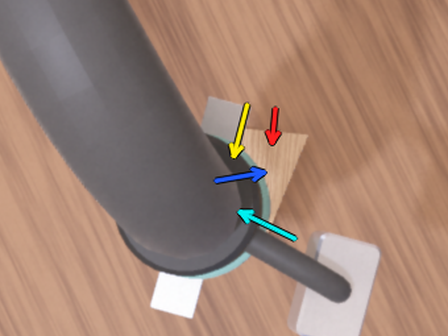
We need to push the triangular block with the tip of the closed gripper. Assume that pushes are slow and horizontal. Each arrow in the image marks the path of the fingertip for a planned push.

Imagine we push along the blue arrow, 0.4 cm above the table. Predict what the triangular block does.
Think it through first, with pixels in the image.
The push goes from [216, 180] to [263, 172].
In the image, it goes mostly right.
The center of mass is at [268, 171].
The push's line passes through the center of mass.
Pushing right, through the center of mass, slides it with almost no turn.
Answer: It slides along with almost no turn.
